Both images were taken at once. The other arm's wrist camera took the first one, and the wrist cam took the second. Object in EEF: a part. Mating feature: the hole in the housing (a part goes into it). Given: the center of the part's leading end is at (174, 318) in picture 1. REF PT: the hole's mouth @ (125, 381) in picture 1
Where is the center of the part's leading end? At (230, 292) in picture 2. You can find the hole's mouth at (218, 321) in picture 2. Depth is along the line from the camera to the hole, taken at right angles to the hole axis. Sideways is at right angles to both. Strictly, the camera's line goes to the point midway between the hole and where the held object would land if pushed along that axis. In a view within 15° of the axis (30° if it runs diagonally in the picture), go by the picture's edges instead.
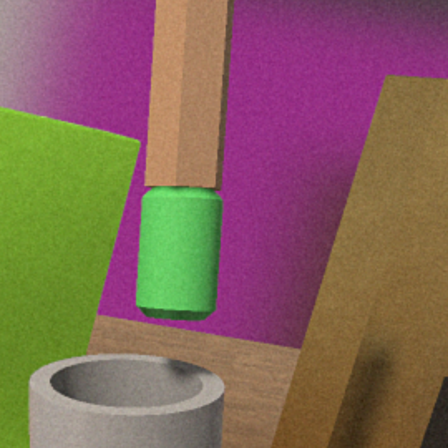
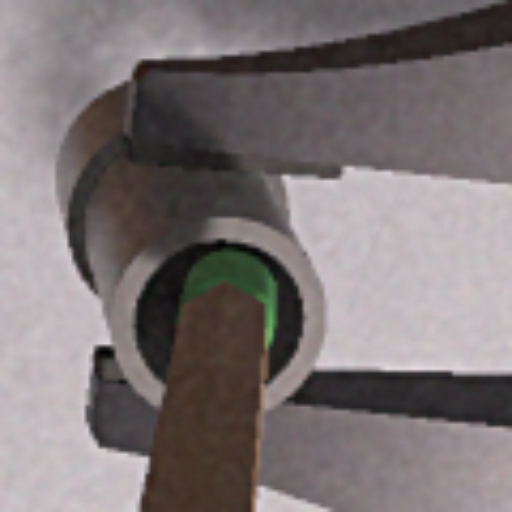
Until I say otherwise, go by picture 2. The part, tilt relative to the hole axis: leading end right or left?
Right
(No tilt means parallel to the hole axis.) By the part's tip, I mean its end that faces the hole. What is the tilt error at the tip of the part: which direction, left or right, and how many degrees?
Right, 7°
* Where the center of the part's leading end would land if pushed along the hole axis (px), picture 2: (220, 269)
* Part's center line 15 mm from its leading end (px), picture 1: (185, 158)
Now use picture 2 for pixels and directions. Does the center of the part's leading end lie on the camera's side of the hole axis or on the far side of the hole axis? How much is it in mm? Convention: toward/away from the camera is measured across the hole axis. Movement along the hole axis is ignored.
4.2 mm to the camera's side
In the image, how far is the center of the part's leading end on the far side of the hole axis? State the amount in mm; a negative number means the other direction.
-4.2
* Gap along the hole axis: 6.1 mm
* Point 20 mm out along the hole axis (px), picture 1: (130, 171)
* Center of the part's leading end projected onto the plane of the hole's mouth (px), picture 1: (172, 379)
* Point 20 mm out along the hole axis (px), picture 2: (252, 404)
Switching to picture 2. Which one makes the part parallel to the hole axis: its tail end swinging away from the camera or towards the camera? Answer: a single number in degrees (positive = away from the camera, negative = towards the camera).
8
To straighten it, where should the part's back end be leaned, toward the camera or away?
It should be leaned away from the camera.
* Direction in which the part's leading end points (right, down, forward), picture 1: [-0.05, 1.00, 0.08]
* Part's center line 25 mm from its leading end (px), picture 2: (219, 370)
